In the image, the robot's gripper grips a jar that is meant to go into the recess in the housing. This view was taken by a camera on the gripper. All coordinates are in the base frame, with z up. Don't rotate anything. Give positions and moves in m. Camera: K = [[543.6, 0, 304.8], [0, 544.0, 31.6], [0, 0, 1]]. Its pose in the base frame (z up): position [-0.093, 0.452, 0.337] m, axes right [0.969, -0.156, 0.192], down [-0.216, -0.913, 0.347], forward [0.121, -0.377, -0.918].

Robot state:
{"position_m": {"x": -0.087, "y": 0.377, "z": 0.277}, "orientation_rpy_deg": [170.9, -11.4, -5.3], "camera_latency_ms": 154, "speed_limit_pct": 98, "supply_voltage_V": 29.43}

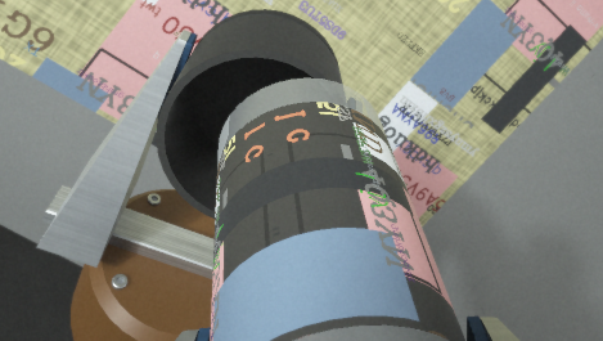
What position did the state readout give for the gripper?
{"x": -0.087, "y": 0.377, "z": 0.277}

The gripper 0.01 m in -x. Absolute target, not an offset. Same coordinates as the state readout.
{"x": -0.097, "y": 0.377, "z": 0.277}

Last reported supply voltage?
29.43 V
